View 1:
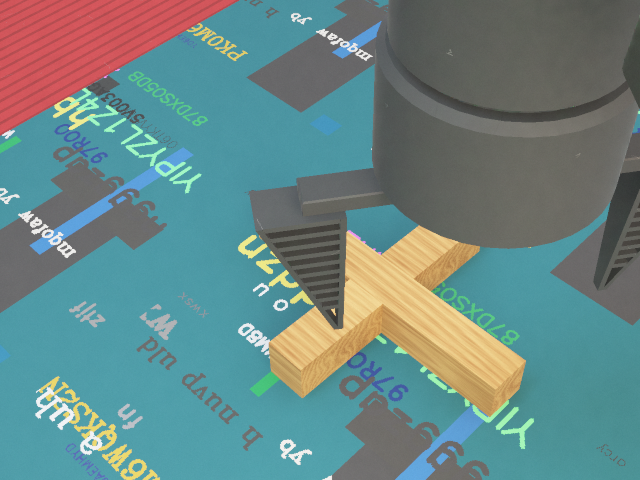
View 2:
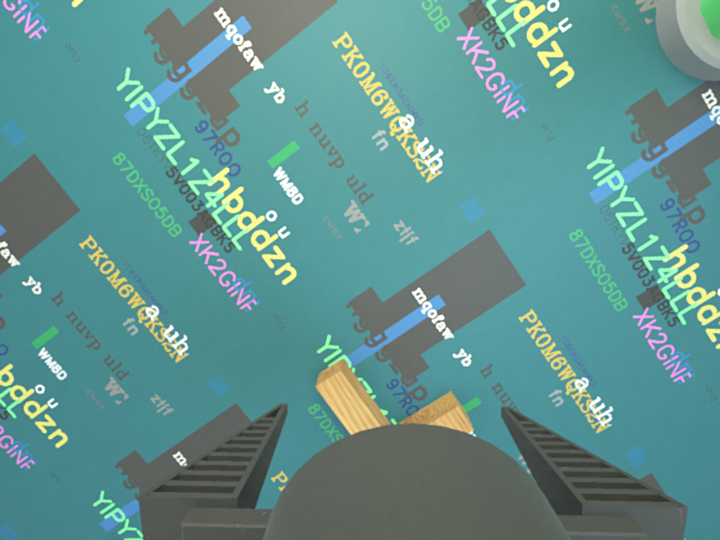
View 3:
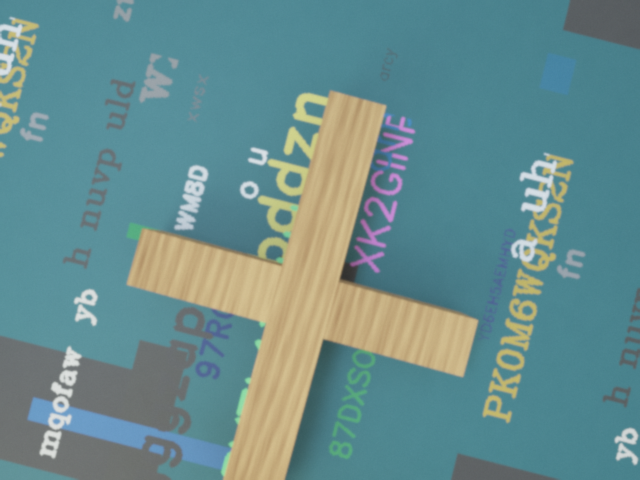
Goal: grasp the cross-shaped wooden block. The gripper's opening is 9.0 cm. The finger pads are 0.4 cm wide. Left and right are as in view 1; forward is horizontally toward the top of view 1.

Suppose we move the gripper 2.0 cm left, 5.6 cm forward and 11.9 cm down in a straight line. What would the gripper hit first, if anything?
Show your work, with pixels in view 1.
Path of the gripper's tip: (470, 304) to (391, 367)
Height above the table: 13.1 cm to 1.2 cm
After 12.1 cm, a finger hits the cross-shaped wooden block at (489, 344).
Answer: The cross-shaped wooden block
